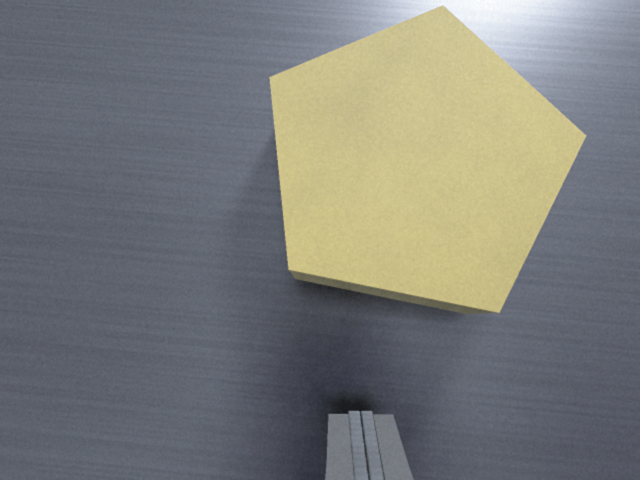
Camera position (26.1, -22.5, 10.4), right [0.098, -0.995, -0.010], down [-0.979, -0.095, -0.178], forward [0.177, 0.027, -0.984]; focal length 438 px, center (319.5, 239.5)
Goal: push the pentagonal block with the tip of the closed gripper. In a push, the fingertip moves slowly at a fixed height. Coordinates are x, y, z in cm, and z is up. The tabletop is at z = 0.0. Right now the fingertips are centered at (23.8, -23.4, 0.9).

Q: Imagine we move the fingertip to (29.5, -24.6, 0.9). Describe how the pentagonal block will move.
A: It slides, and turns counterclockwise by about 20° (seen from above).
